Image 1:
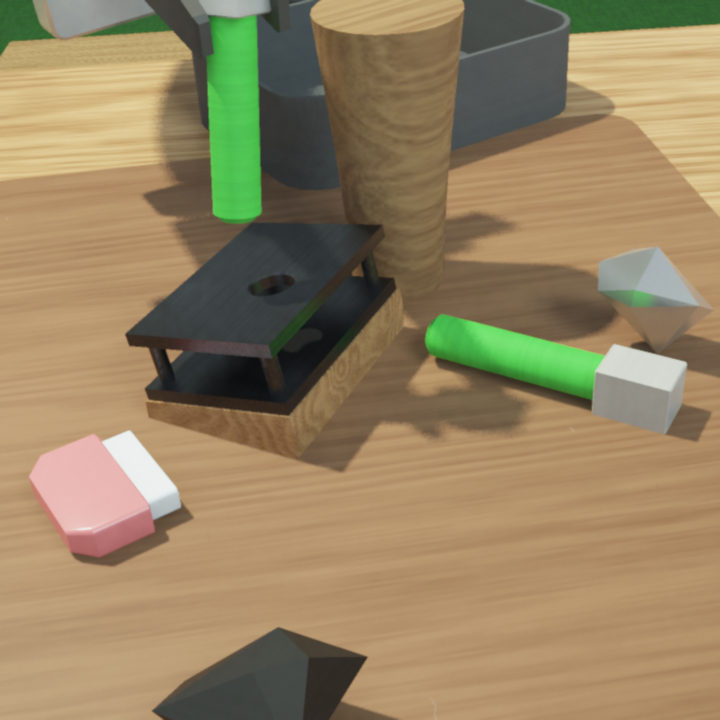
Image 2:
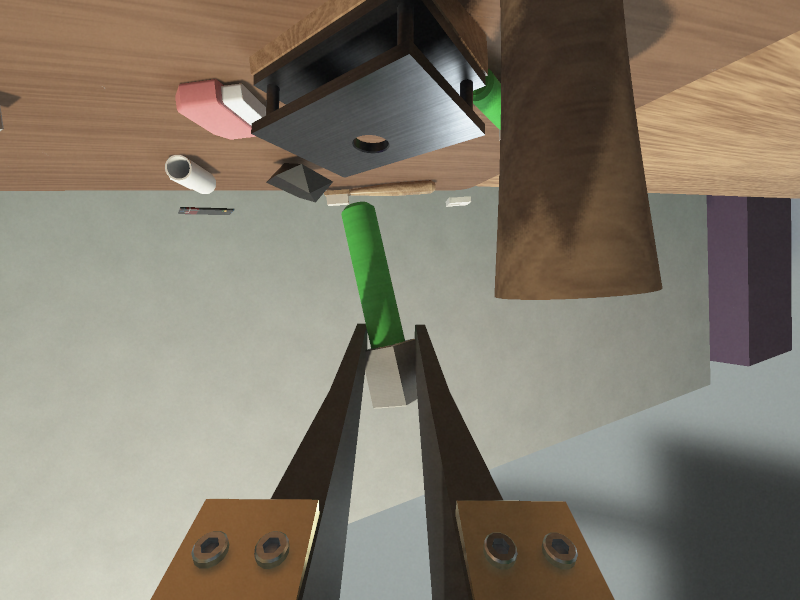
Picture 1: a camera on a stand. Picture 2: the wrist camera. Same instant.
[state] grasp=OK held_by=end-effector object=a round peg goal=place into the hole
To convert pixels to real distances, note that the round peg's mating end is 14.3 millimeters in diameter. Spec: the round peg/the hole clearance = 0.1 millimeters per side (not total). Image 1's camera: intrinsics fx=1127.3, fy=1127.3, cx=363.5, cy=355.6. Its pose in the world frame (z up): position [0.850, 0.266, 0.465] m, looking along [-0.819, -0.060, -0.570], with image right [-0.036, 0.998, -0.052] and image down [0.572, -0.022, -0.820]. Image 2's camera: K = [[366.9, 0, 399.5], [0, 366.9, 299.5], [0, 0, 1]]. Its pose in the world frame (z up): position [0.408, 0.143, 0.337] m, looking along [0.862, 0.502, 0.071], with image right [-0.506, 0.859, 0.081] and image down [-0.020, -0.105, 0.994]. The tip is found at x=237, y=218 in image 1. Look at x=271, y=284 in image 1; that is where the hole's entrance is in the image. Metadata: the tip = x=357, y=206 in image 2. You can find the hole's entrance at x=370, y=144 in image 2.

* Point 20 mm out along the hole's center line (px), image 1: x=255, y=226
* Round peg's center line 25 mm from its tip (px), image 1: x=234, y=135
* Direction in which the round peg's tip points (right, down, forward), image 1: [-0.01, 0.91, 0.41]
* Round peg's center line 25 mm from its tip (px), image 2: x=370, y=263
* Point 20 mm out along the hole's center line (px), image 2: x=369, y=191
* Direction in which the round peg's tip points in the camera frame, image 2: [-0.22, -0.97, 0.06]
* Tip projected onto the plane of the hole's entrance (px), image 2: x=358, y=147
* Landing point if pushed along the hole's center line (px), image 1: x=258, y=293
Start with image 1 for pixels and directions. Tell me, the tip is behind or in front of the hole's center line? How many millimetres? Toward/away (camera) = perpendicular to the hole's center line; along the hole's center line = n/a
3.9 mm in front
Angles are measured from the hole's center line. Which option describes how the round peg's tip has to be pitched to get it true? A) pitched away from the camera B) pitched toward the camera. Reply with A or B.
A
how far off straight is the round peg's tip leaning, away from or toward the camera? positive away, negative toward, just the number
-4°
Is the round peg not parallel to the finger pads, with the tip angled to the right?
No
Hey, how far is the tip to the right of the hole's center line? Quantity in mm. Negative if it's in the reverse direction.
-4.6
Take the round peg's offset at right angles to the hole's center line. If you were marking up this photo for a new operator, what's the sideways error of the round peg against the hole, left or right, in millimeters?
Left, 4.6 mm
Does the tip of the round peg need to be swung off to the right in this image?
Yes.
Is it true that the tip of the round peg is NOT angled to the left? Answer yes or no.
no
